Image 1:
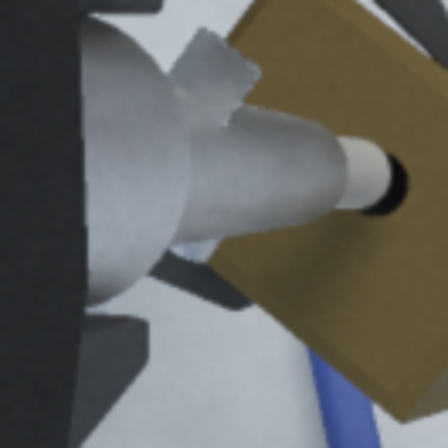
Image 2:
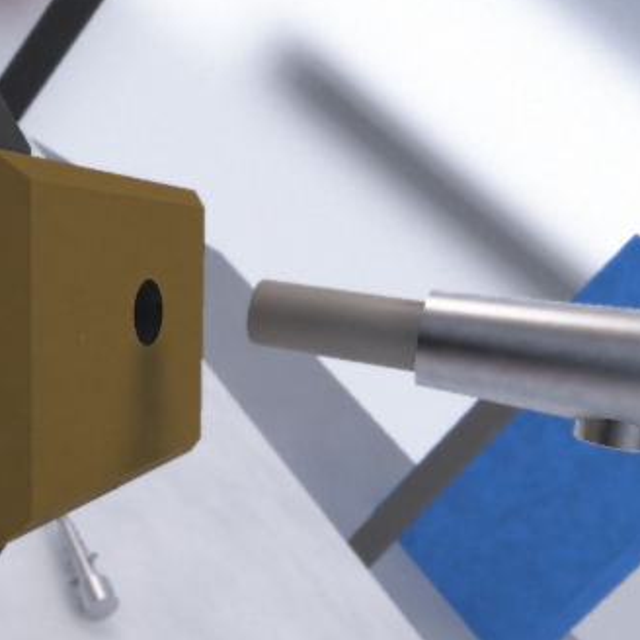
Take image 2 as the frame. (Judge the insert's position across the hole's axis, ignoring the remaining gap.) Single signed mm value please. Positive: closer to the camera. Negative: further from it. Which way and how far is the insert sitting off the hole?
-0.6
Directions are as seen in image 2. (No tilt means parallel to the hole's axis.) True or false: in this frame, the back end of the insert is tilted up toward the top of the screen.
False
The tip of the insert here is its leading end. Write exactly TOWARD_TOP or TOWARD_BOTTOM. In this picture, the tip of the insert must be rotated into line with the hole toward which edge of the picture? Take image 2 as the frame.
TOWARD_BOTTOM
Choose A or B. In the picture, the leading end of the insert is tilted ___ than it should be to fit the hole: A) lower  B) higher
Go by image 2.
B
